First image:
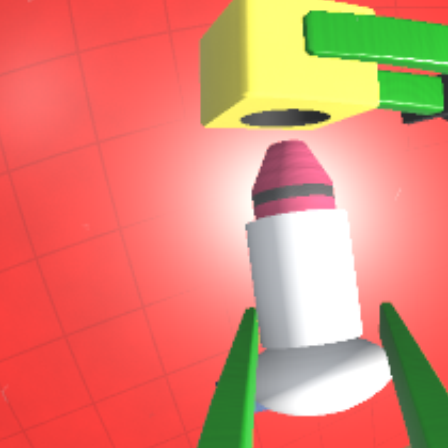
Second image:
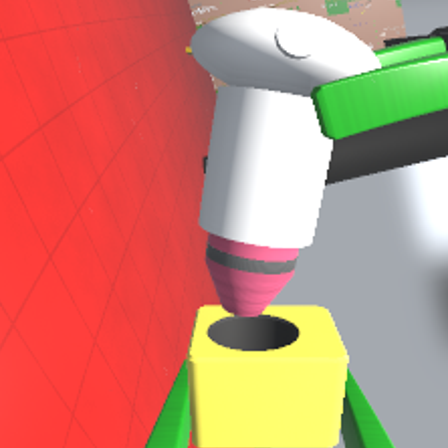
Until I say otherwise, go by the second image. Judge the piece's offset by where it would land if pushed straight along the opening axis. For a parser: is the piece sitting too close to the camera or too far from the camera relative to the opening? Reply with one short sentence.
It is too close to the camera.
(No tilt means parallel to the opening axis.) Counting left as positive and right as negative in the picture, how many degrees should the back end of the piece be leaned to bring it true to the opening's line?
9°
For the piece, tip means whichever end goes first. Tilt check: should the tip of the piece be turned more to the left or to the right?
right
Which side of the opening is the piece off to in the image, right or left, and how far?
Left, 3.8 mm
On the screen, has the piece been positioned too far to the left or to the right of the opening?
It has been positioned too far to the left.
